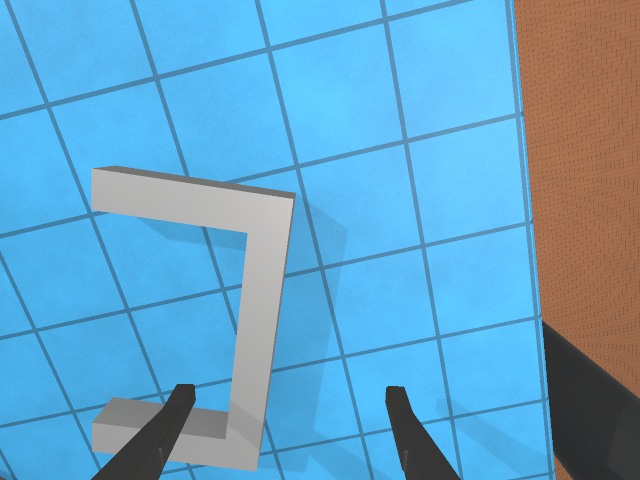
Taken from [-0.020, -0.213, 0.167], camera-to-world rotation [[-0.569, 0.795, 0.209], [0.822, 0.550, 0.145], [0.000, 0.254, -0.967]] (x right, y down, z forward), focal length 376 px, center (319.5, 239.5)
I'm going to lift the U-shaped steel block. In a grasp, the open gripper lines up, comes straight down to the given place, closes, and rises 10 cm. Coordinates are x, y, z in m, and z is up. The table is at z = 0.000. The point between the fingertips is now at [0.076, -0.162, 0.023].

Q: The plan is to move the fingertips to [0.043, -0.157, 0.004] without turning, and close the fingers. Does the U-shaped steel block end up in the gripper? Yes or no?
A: No

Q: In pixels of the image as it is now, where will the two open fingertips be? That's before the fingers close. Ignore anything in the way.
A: [252, 322] and [429, 324]

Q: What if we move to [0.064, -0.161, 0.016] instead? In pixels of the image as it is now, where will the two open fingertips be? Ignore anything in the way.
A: [216, 365] and [401, 367]

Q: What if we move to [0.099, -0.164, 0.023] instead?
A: [167, 426] and [352, 428]

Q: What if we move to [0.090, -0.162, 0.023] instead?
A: [180, 413] and [367, 415]

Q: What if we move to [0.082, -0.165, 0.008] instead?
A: [193, 379] and [367, 381]

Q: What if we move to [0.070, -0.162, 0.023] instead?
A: [202, 382] and [393, 385]

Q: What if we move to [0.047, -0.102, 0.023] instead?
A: [345, 412] and [532, 414]
